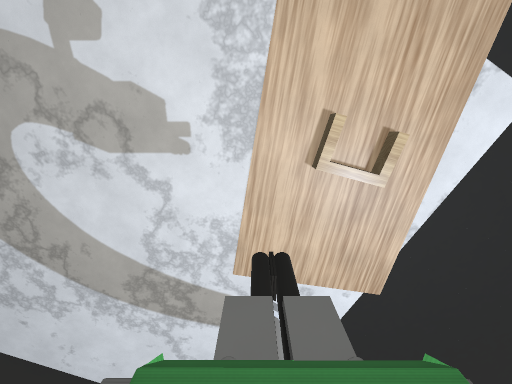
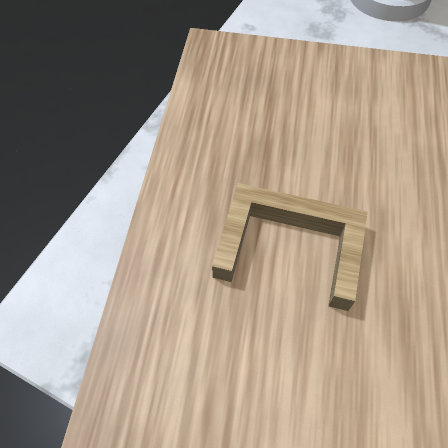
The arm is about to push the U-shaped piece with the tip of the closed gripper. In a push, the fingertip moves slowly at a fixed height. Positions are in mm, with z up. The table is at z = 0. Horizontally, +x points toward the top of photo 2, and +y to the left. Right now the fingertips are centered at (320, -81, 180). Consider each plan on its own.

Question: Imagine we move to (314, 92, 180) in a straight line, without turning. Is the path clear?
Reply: Yes.

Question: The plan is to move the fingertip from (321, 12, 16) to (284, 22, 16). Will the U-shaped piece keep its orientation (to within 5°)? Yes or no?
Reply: No

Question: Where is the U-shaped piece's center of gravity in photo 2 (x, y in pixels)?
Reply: (293, 233)

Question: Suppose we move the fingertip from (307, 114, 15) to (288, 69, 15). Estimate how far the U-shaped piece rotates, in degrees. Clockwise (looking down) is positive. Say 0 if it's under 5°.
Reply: 0

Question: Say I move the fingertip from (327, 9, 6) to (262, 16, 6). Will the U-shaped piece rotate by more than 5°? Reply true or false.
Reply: true

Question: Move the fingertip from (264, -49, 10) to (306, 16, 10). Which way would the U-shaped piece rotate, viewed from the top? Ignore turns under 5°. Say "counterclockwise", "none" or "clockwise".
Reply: counterclockwise

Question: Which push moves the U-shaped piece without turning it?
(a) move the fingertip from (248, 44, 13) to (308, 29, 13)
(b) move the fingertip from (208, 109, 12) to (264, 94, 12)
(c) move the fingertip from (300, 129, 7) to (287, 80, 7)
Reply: (c)

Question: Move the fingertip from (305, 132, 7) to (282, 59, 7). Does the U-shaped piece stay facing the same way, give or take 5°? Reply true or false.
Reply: true

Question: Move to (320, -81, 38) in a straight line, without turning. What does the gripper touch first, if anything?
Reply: Nothing

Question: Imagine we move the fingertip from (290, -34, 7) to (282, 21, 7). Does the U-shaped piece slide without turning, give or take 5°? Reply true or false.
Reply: true

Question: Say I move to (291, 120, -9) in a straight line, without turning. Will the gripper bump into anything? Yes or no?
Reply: Yes

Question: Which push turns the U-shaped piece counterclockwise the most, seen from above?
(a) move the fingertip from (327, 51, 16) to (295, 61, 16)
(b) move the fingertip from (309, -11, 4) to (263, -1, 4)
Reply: (a)

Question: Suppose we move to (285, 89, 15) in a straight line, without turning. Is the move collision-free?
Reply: No
